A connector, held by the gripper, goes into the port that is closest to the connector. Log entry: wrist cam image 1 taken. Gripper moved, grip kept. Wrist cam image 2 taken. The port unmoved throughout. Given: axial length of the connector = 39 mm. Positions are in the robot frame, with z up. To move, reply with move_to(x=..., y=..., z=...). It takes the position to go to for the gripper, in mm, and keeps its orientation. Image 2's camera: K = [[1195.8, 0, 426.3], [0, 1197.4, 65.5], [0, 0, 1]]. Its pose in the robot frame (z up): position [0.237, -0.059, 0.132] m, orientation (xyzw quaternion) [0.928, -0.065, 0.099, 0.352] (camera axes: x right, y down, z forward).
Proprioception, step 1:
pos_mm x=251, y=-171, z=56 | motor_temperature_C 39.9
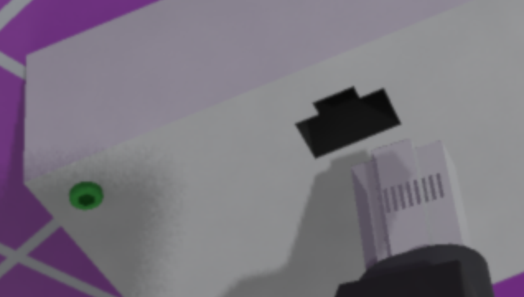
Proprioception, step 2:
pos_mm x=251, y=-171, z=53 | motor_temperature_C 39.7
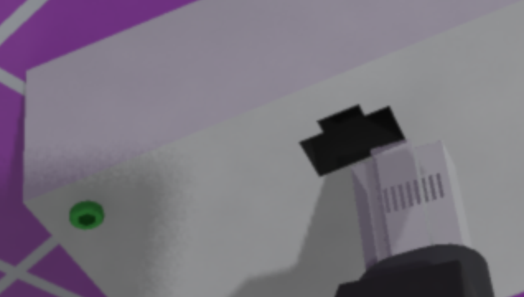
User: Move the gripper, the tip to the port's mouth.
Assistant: move_to(x=246, y=-172, z=46)
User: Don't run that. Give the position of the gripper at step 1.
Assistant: x=251, y=-171, z=56
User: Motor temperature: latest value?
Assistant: 39.7 C
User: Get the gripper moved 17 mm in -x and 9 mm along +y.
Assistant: move_to(x=234, y=-162, z=53)
